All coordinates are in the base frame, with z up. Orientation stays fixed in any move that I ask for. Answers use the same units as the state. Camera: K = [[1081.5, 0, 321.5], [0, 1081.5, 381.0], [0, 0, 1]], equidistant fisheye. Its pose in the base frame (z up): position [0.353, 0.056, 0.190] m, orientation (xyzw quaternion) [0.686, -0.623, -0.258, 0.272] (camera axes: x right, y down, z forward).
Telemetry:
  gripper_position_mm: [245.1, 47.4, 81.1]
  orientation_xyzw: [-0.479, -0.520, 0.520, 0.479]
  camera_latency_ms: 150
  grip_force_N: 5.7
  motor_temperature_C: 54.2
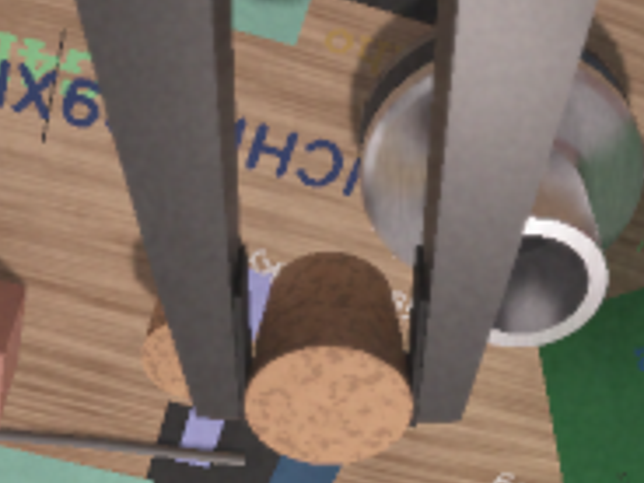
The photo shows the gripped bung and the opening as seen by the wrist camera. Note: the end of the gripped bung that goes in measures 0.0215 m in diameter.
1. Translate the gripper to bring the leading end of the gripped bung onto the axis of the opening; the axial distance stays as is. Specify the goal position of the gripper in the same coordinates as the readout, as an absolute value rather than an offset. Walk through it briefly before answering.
Now at [245.1, 47.4, 81.1]
Move by [-6.2, -33.8, 0.0]
x: 245.1 - 6.2 = 238.9
y: 47.4 - 33.8 = 13.6
z: 81.1 + 0.0 = 81.1
=> [238.9, 13.6, 81.1]
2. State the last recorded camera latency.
150 ms
